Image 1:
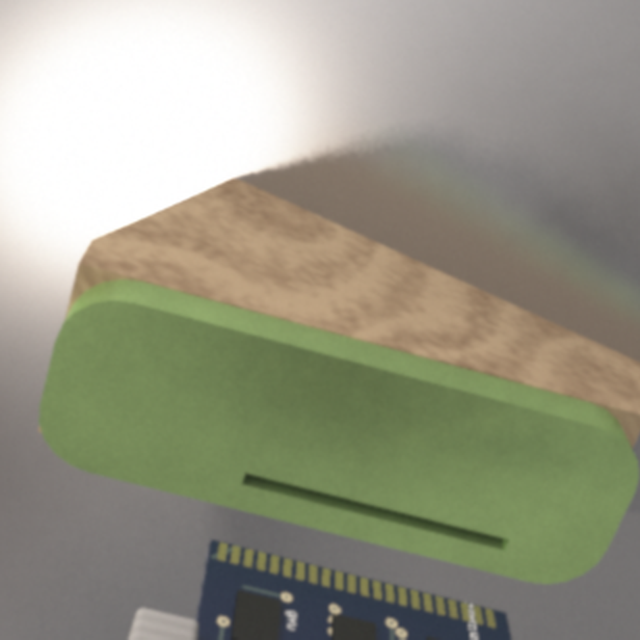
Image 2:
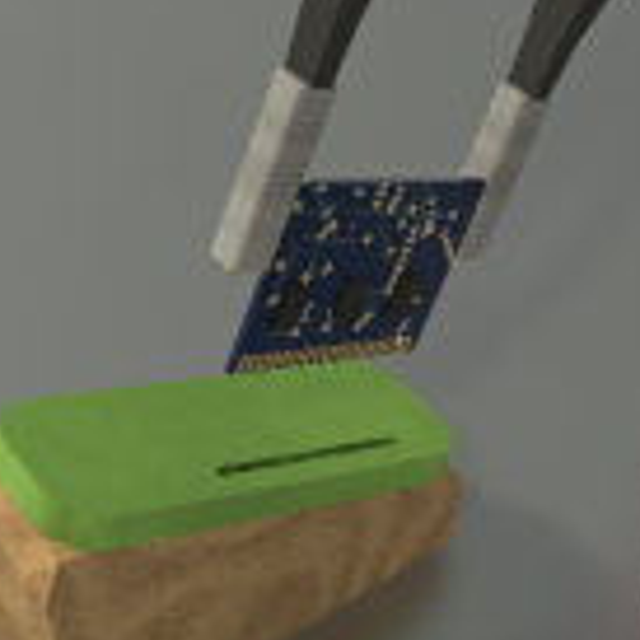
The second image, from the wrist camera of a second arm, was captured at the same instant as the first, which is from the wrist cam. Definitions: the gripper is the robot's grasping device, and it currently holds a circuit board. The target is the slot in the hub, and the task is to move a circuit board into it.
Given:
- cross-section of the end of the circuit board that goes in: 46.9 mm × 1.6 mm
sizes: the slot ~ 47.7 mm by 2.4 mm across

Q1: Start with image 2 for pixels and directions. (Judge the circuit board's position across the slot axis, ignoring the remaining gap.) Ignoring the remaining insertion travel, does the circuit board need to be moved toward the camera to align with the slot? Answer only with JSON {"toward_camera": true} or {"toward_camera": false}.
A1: {"toward_camera": false}
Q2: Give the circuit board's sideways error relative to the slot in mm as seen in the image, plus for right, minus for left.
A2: -5 mm
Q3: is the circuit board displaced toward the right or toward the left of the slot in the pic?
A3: toward the left
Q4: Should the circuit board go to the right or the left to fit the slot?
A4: It should go to the right.
